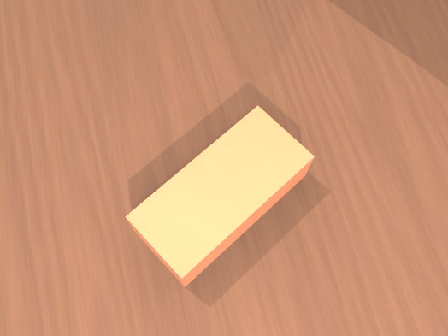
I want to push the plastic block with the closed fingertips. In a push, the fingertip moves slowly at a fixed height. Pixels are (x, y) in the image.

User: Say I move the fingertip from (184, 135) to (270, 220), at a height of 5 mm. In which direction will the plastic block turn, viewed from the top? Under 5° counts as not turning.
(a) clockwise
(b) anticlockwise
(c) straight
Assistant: a
